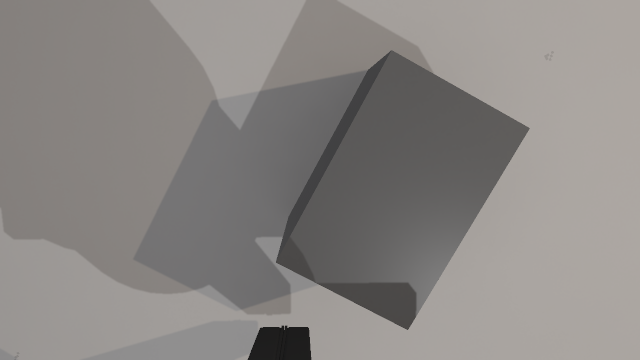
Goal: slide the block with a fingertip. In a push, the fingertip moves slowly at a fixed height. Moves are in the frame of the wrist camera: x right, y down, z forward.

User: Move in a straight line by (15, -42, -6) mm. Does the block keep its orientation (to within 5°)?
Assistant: No.
